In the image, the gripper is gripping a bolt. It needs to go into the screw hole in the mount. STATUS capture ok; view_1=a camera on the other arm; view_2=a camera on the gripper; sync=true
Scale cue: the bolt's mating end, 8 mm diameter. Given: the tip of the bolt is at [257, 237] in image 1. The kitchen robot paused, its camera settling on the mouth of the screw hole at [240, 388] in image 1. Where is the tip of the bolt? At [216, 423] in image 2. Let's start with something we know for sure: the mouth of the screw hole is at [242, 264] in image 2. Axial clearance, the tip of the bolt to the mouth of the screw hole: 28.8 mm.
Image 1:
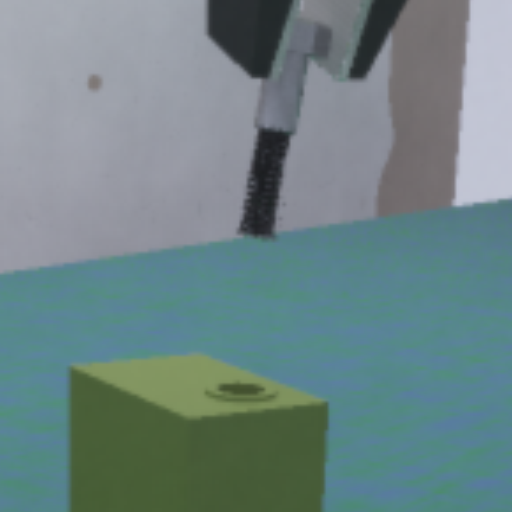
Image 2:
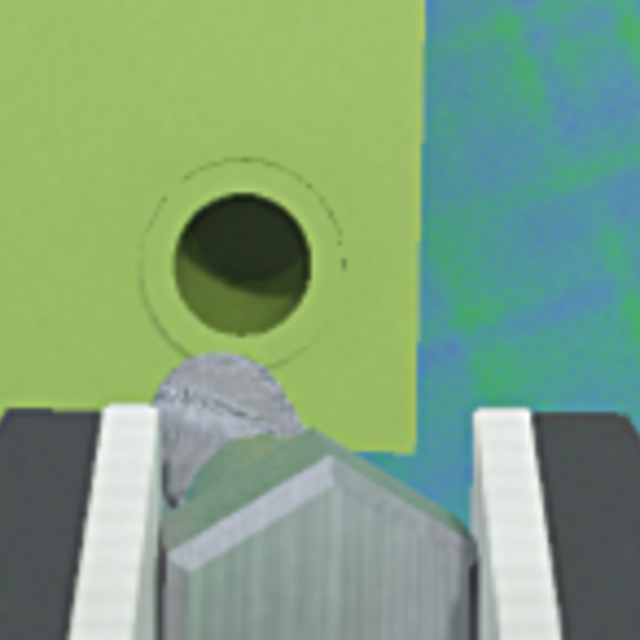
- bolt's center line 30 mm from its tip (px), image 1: [285, 66]
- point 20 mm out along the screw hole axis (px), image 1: [244, 282]
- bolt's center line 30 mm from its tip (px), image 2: [297, 593]
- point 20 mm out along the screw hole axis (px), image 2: [231, 318]
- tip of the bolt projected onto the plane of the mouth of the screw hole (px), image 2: [235, 325]
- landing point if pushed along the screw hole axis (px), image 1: [251, 393]

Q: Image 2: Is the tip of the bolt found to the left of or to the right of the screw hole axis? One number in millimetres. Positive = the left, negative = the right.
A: 0.5

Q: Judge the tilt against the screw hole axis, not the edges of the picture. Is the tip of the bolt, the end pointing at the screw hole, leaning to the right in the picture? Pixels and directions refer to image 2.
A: No

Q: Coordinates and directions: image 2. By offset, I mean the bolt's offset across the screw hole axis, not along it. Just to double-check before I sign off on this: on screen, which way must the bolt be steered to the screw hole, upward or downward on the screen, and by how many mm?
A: Upward, 4.0 mm

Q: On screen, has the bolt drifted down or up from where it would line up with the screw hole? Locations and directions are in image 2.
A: Down

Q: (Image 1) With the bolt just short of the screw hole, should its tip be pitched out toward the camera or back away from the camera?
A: Back away from the camera

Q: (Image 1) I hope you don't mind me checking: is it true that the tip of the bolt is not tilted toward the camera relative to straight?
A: No
